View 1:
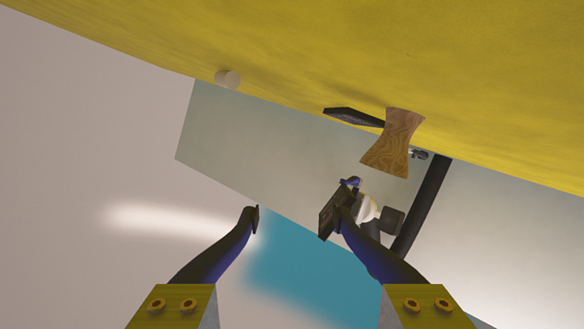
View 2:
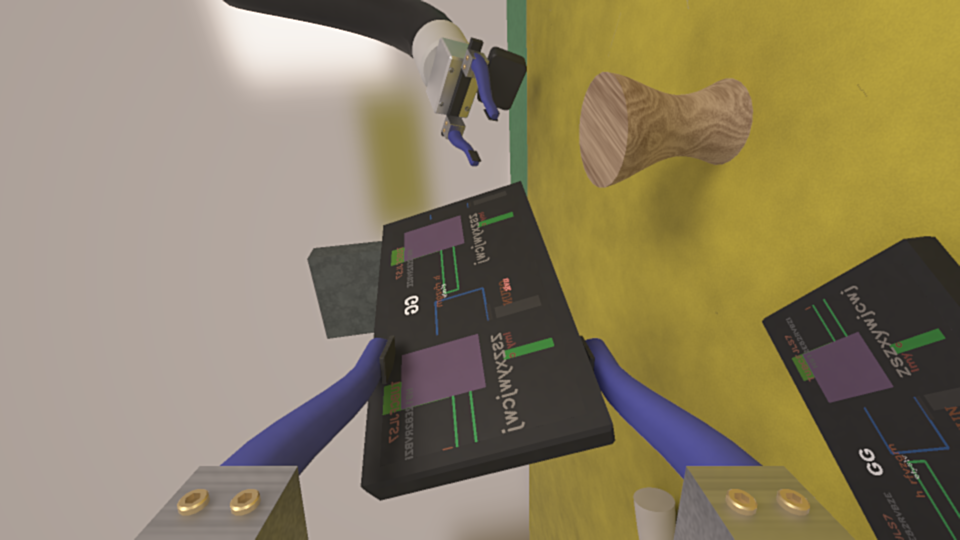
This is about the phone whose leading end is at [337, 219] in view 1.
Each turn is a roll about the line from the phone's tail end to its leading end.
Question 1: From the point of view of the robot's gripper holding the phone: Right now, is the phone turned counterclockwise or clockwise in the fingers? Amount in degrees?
16 deg counterclockwise
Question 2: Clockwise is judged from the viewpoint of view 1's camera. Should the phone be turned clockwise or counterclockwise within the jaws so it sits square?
counterclockwise
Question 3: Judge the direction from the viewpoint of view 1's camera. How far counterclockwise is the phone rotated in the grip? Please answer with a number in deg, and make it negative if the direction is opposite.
-16
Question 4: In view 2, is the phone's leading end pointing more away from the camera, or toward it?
away
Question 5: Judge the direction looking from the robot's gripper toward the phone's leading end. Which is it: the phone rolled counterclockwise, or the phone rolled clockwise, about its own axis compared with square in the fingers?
counterclockwise
